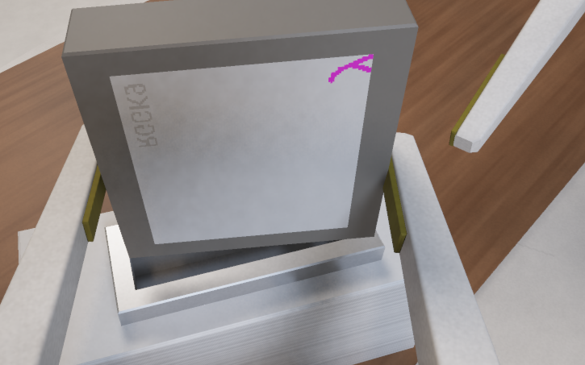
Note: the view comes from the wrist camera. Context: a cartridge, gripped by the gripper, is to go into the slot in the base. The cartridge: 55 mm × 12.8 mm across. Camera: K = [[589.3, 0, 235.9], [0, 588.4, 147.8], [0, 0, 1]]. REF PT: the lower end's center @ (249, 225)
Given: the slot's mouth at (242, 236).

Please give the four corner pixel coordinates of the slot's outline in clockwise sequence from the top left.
(125, 237), (336, 189), (359, 235), (135, 290)

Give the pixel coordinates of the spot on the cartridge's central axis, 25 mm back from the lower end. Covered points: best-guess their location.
(245, 152)

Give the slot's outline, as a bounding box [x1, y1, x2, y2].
[125, 189, 359, 290]

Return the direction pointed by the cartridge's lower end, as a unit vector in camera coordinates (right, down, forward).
[0.05, 0.68, 0.73]

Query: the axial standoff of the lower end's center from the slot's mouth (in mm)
14.4

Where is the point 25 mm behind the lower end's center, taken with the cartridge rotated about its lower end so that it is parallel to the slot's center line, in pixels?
(251, 151)

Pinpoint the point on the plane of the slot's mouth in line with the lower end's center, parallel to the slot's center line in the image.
(248, 259)

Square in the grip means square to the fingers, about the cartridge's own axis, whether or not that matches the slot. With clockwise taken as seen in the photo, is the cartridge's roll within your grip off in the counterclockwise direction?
Yes

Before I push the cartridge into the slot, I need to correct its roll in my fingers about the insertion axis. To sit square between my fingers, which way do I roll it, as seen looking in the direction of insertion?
Clockwise

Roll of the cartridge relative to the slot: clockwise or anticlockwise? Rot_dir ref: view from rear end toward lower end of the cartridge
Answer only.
clockwise

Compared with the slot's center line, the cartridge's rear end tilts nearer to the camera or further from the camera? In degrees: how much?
0.7° nearer

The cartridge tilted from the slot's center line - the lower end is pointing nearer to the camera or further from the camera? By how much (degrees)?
0.7° further

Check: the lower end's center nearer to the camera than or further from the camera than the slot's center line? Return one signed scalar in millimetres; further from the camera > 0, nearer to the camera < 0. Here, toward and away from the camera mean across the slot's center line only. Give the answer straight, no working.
-6.9

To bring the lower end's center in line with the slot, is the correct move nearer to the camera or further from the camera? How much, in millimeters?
6.9 mm further

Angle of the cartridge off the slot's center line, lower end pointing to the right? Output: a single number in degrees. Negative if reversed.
2.6

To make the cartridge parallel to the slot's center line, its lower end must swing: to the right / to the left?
left

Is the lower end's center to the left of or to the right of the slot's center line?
right

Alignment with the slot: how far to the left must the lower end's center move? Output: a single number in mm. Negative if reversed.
1.7
